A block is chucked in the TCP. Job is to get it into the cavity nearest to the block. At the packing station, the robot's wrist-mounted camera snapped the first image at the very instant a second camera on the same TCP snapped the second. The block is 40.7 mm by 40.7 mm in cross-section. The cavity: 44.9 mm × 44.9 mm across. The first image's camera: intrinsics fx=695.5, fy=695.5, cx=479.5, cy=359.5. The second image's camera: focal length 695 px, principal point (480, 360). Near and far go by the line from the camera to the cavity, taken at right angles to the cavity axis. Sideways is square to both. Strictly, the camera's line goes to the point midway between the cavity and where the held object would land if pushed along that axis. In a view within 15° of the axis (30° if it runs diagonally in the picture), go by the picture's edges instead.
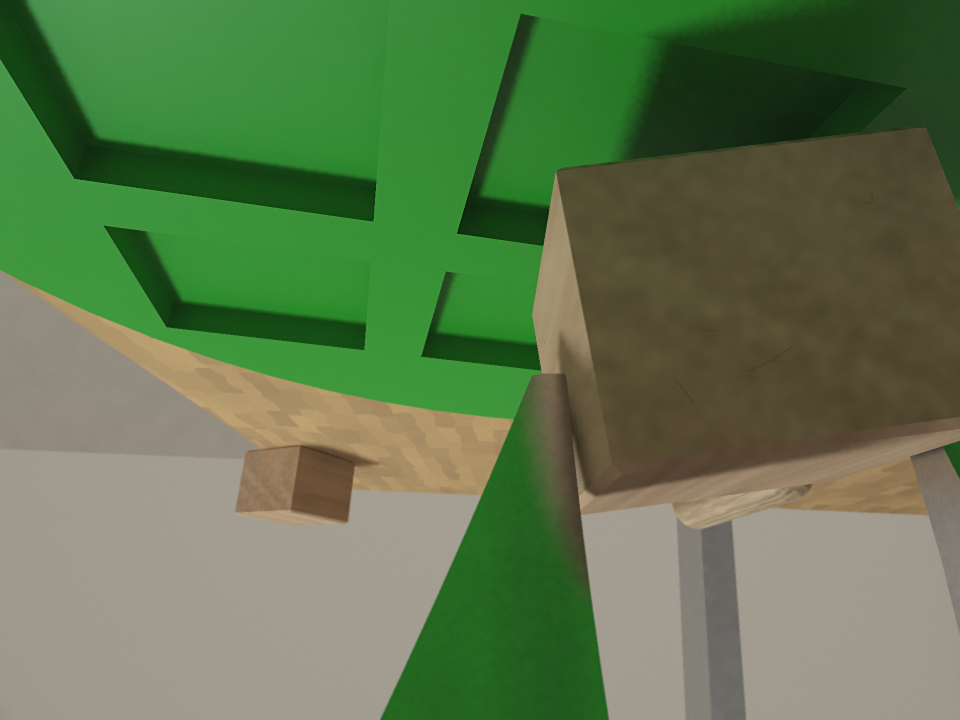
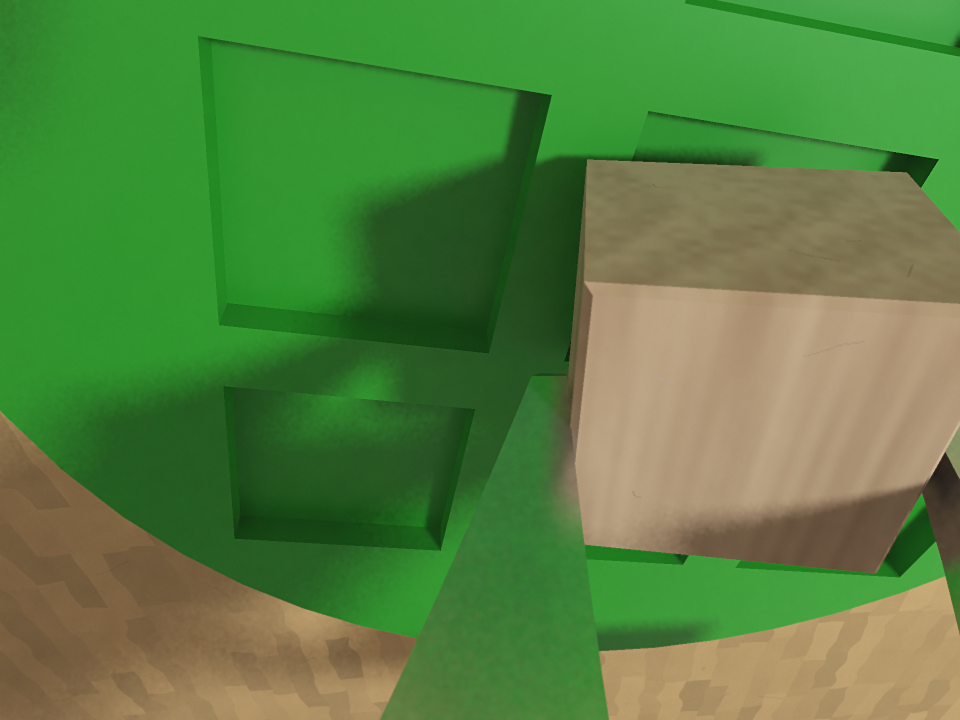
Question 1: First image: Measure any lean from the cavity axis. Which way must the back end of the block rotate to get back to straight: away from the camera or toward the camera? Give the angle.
Toward the camera, 5°
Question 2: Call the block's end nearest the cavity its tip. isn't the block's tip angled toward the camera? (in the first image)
yes
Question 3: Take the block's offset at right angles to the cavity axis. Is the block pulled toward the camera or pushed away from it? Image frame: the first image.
pushed
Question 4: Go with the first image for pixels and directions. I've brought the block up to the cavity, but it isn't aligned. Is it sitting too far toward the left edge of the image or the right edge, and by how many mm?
The right edge, 5.9 mm
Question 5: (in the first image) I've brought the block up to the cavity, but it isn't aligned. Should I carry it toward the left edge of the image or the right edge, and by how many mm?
The left edge, 5.9 mm
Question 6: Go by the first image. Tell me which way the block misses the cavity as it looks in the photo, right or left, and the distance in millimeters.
Right, 5.9 millimeters
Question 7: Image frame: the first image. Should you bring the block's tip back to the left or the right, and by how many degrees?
The right, 10°
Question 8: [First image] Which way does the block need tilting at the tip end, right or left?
Right
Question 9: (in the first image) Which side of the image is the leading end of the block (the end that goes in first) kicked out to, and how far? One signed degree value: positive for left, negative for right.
10°
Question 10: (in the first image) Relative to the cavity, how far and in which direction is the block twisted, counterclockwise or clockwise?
It's twisted 11° counterclockwise.
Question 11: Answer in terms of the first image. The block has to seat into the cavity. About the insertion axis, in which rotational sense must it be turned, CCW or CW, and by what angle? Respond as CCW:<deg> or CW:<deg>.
CW:11
